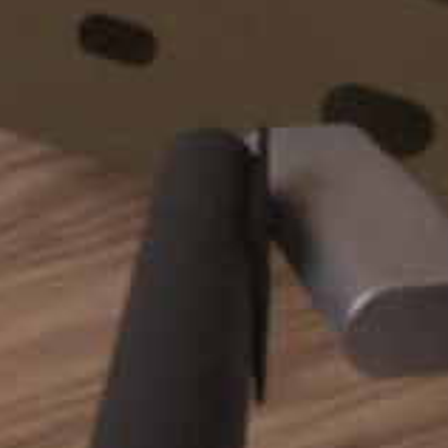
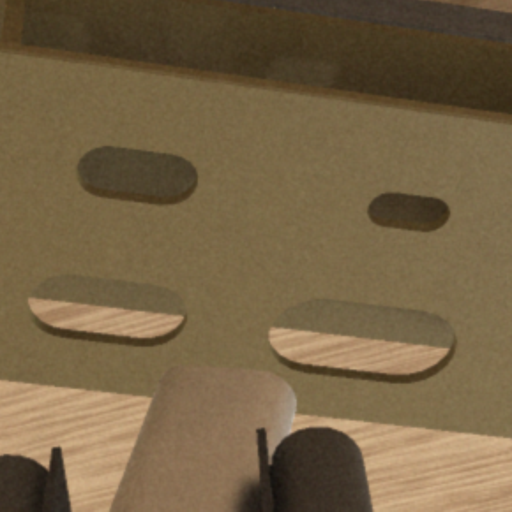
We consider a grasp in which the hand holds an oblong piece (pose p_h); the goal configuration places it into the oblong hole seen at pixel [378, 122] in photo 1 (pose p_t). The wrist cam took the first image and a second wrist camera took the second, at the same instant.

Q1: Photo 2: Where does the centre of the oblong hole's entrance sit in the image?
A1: (137, 176)

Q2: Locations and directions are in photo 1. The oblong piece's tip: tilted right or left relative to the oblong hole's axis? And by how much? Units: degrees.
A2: Left, 15.1 degrees

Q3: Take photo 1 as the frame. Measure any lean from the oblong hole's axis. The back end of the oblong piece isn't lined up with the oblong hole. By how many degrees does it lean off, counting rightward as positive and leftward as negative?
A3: +15.1°

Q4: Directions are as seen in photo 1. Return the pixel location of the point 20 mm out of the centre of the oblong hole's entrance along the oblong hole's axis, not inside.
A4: (382, 146)

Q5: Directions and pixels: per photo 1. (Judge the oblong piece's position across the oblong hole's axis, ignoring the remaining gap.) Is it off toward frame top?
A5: Yes

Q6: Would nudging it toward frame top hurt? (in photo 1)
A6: Yes

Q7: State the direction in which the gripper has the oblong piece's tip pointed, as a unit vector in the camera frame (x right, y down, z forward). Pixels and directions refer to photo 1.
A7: [-0.24, -0.23, 0.94]

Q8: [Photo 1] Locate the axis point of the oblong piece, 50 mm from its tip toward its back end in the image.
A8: (438, 323)

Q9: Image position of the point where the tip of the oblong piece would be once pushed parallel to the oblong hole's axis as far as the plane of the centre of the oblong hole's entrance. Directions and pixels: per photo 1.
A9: (310, 103)

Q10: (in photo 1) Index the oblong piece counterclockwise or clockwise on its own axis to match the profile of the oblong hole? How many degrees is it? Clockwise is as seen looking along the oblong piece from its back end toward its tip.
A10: Clockwise, 17.4 degrees

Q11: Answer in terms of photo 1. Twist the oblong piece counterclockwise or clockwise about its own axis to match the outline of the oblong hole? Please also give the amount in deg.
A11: Clockwise, 17.4 degrees

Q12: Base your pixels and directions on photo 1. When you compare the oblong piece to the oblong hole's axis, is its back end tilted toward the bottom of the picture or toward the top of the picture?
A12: Down

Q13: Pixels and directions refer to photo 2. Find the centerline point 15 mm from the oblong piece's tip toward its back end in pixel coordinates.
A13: (200, 476)

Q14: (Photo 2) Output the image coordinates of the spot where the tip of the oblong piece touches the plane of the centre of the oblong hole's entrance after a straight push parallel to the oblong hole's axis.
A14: (209, 183)

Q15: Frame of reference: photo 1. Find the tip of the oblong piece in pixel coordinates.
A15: (303, 161)

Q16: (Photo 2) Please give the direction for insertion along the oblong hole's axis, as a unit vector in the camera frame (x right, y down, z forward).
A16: [-0.03, -0.55, 0.83]

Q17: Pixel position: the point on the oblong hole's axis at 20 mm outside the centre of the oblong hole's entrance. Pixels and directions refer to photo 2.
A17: (138, 260)

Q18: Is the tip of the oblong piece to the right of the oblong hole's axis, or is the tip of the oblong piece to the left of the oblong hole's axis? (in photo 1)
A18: Left

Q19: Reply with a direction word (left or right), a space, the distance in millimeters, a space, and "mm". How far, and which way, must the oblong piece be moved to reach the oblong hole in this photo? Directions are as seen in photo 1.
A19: right 10.8 mm

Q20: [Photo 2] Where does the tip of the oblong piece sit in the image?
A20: (227, 394)
